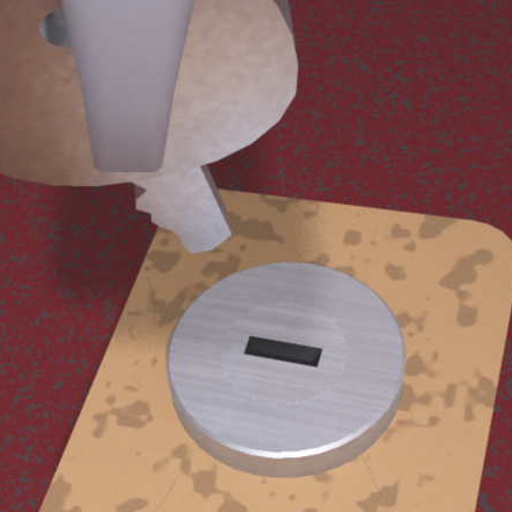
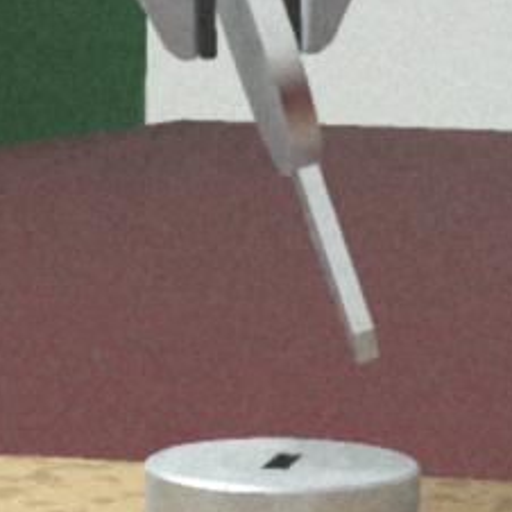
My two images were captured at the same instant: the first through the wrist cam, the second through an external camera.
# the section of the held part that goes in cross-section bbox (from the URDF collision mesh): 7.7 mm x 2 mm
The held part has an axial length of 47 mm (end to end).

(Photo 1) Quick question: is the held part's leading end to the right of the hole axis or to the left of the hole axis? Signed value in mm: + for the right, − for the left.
-7.5
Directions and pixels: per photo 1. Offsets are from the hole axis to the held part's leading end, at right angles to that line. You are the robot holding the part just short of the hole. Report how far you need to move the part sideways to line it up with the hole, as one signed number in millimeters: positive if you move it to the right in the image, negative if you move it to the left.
+7.5 mm
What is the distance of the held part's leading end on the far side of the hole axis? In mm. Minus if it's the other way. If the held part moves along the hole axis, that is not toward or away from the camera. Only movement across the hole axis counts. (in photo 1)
9.5
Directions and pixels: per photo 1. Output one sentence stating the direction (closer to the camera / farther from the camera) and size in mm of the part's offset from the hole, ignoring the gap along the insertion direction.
The part is 9.5 mm farther from the camera.
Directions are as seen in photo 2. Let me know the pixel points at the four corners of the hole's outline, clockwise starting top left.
(260, 468), (278, 453), (304, 454), (286, 470)
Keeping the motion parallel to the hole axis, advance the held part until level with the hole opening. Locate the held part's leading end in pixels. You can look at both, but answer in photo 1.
(208, 292)
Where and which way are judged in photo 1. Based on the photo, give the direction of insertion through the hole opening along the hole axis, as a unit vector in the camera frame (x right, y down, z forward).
[0.18, 0.51, 0.84]
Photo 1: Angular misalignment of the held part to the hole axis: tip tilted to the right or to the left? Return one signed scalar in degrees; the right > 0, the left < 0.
7.5
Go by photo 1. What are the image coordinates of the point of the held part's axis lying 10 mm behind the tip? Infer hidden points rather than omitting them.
(179, 205)
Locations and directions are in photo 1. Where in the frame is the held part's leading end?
(201, 243)
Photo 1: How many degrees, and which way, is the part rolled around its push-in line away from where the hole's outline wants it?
19.1° counterclockwise.
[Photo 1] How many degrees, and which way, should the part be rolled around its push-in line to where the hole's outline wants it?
19.1° clockwise.
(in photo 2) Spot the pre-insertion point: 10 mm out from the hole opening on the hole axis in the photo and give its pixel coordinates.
(283, 356)
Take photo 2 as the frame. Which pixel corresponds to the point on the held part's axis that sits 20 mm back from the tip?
(301, 165)
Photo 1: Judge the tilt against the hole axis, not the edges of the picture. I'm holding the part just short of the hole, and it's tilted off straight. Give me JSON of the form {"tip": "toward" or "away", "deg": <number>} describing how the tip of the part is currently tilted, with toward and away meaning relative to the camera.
{"tip": "away", "deg": 18.7}
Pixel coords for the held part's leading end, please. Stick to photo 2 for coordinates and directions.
(368, 359)
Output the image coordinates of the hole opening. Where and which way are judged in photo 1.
(282, 351)
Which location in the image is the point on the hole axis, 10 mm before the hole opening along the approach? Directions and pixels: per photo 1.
(279, 294)
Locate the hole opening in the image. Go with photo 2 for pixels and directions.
(282, 461)
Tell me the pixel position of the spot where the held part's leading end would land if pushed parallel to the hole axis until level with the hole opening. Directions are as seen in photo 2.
(366, 446)
